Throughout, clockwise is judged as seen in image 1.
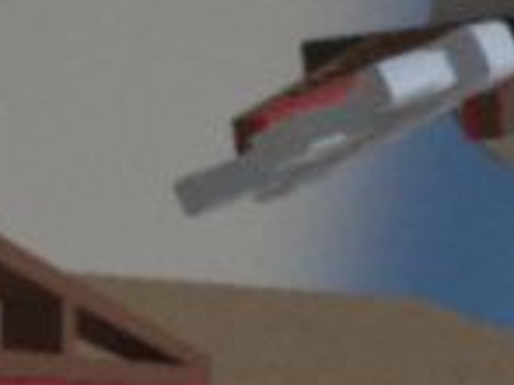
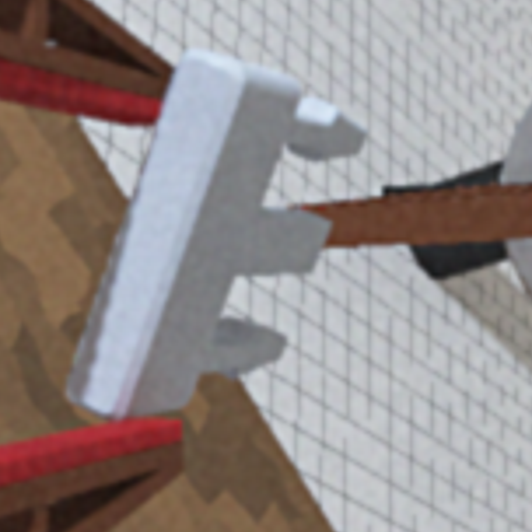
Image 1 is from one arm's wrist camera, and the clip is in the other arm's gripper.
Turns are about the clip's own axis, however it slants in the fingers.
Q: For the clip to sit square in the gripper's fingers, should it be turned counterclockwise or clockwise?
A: Clockwise
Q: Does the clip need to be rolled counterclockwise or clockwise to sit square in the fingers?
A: Clockwise
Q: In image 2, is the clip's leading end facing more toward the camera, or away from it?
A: Away
